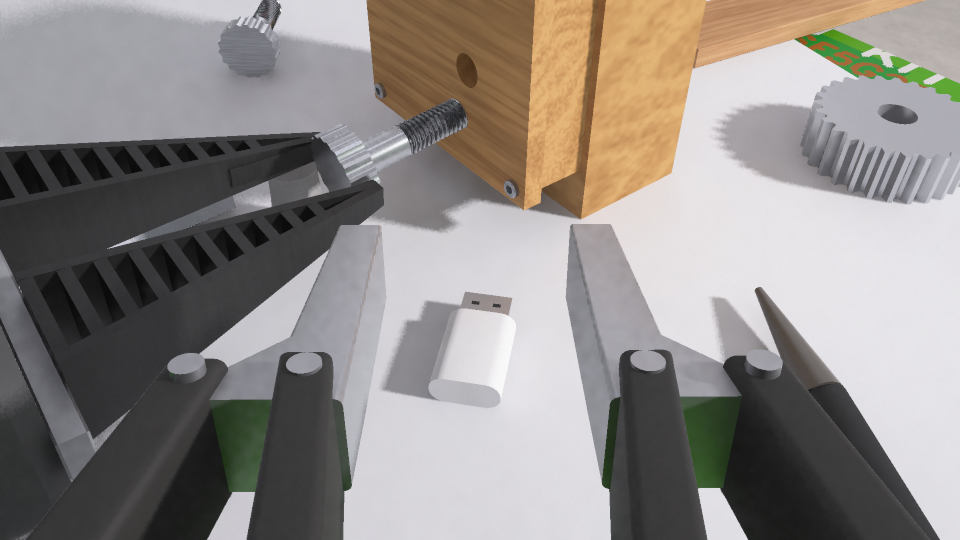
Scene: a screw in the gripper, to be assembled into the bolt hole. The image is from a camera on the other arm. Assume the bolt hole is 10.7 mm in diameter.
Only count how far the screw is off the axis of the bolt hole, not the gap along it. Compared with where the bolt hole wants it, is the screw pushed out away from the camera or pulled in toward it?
Pushed out
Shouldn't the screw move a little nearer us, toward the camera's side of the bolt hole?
Yes
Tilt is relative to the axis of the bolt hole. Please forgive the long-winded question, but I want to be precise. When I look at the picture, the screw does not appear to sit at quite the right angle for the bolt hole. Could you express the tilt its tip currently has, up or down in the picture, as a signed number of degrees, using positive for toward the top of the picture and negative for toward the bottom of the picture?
+5°
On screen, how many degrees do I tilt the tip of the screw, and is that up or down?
5°, down
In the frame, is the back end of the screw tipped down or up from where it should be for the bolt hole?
down
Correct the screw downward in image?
No
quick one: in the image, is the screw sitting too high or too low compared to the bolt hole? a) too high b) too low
b
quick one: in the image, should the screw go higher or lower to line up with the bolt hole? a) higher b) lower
a
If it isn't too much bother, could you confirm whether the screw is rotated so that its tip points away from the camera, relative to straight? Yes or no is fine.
No
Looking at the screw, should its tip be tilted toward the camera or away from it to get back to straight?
away
